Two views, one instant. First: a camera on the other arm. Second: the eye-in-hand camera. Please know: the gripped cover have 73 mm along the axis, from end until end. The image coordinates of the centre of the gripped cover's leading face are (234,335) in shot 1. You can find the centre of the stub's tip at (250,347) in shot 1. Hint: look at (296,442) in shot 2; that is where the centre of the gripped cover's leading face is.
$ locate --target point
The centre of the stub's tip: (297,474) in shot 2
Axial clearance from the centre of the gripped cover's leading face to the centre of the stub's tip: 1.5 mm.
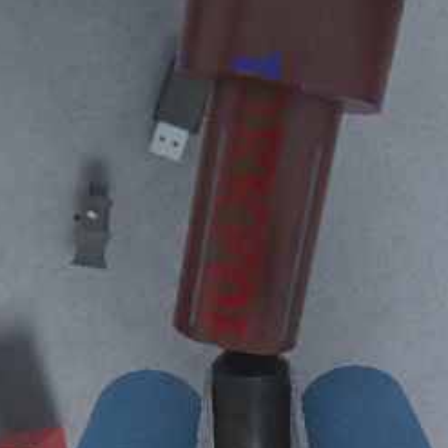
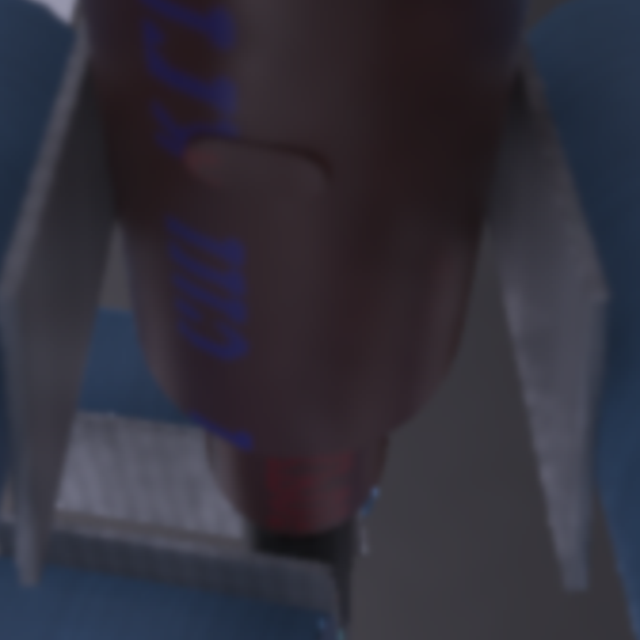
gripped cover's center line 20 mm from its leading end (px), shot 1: (268,144)
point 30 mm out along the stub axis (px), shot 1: (243,49)
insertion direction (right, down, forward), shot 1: [0.02, 0.97, 0.25]
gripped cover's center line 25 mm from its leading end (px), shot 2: (299,288)
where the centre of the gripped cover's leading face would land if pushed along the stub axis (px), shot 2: (296,453)
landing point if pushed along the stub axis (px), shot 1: (234,348)
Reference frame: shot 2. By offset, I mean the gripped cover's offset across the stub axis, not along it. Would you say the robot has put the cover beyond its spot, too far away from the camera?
Yes
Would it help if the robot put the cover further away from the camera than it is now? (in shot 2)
No
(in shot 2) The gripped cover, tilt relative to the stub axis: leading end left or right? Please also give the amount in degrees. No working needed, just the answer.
0°
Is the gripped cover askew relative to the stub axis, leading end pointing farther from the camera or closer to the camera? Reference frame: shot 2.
farther
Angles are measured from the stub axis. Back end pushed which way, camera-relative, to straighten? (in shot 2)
Away from the camera.
